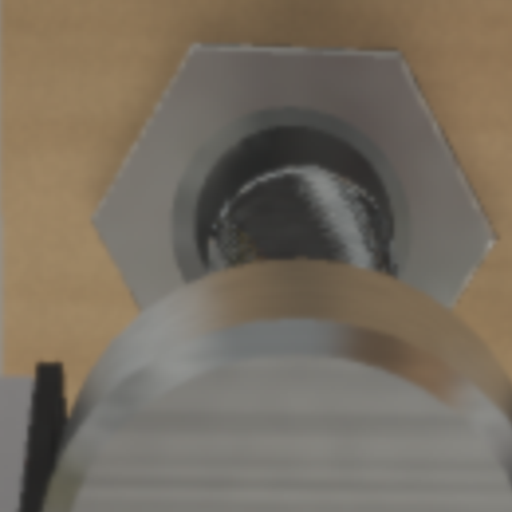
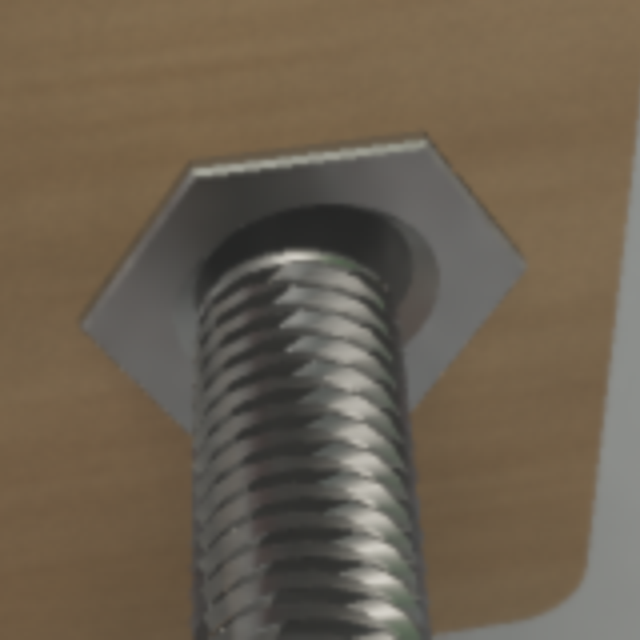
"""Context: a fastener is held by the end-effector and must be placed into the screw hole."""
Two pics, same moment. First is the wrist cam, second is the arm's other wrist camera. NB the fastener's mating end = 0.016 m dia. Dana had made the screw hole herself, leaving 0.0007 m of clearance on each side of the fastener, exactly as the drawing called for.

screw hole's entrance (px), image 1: (290, 230)
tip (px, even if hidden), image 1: (301, 256)
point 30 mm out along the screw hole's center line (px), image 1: (229, 285)
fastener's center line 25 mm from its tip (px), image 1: (300, 340)
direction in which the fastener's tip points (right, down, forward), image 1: [-0.01, -0.37, 0.93]
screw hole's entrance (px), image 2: (308, 300)
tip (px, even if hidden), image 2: (297, 324)
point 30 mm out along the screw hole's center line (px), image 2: (387, 633)
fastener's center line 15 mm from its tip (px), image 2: (303, 472)
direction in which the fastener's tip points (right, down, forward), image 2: [-0.06, -0.48, 0.87]
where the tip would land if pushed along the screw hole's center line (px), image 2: (288, 289)
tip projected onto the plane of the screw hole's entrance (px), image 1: (307, 250)
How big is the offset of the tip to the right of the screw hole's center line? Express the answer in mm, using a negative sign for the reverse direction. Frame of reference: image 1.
1
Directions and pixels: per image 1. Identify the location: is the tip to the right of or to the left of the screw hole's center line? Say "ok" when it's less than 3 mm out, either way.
ok
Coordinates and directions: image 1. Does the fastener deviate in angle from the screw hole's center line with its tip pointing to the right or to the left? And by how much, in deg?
8.2° left
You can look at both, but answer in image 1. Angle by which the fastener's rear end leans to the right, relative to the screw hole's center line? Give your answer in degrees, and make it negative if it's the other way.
8.2
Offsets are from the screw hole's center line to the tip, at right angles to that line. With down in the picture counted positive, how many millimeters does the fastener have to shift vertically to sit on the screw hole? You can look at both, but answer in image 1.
-2 mm
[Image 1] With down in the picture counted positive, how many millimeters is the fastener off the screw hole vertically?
2 mm
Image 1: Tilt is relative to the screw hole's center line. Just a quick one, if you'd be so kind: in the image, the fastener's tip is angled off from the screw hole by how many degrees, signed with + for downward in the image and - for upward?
-6.2°
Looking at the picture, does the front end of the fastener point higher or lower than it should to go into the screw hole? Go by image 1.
higher
